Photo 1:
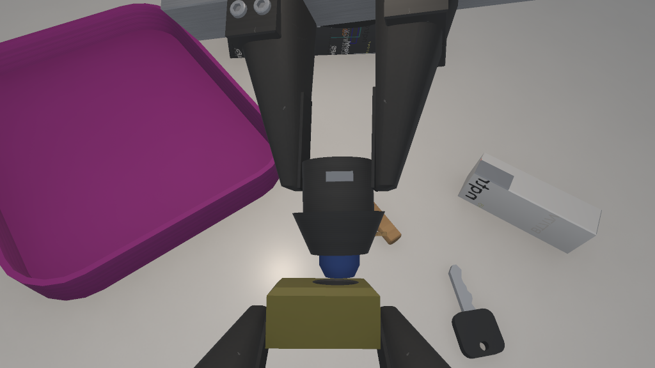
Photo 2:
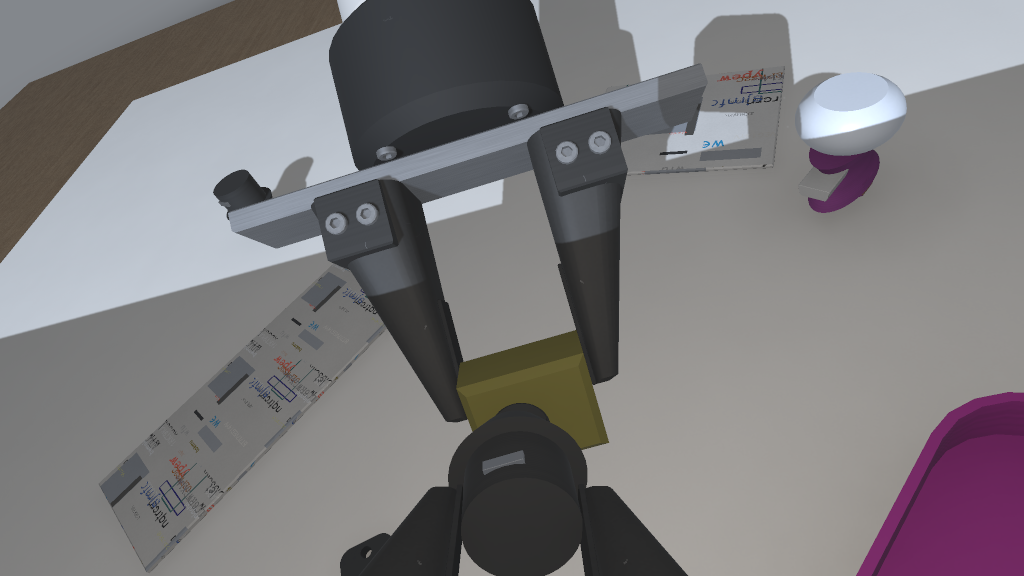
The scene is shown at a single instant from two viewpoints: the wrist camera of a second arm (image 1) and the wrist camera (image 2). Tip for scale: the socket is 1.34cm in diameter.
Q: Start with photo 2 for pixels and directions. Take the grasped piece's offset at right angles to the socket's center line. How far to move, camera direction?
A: 1 mm away from the camera.
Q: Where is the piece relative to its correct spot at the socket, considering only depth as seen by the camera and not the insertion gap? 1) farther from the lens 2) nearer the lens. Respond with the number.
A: 2
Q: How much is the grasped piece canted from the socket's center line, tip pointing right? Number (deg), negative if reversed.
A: -1
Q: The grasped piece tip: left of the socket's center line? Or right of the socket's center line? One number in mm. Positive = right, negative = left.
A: -2
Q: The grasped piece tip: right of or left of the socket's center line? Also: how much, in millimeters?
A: left, 2 mm
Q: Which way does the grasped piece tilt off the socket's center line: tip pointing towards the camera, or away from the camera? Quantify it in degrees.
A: away, 1°
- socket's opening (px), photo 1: (335, 281)
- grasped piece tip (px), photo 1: (339, 276)
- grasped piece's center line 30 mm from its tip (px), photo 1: (337, 179)
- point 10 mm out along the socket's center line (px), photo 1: (335, 249)
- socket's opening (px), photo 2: (521, 429)
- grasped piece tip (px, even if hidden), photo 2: (514, 429)
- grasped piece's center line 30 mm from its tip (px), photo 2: (520, 510)
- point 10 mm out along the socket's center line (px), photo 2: (522, 453)
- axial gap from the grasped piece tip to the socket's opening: 2 mm
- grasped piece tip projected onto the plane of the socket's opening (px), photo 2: (514, 425)
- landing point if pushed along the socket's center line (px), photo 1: (339, 282)
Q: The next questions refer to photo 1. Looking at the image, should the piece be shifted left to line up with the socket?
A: Yes
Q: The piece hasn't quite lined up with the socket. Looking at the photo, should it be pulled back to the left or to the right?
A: It should be pulled back to the left.
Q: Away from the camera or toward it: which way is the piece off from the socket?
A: toward
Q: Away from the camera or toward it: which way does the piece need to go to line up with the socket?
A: away
